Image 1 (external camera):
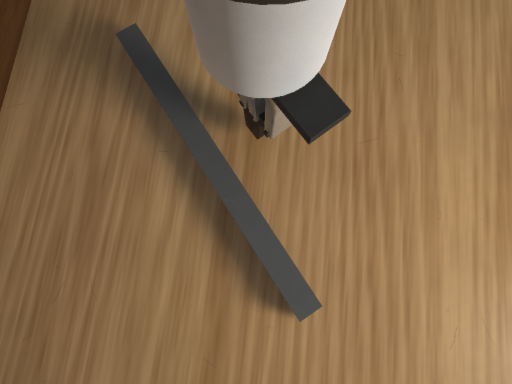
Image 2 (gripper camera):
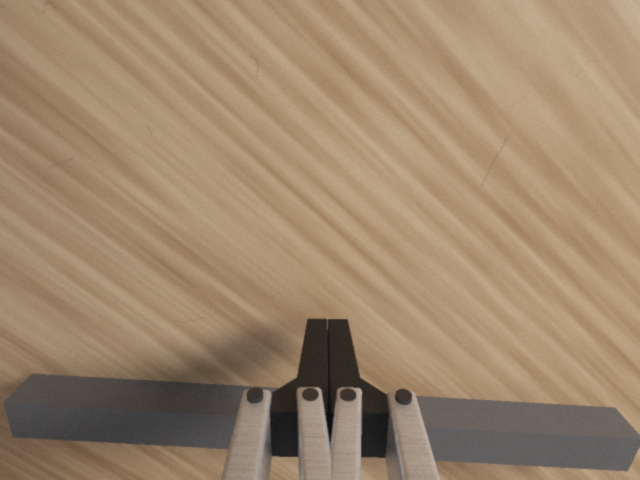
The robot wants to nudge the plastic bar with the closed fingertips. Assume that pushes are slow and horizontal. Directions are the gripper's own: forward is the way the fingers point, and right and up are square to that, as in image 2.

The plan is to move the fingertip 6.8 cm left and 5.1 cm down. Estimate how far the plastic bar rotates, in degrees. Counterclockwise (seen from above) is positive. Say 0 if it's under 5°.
11

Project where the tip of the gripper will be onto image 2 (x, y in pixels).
(165, 437)

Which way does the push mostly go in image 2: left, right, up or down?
left

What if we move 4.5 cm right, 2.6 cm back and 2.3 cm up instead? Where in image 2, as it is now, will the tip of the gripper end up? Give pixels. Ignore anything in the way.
(481, 325)
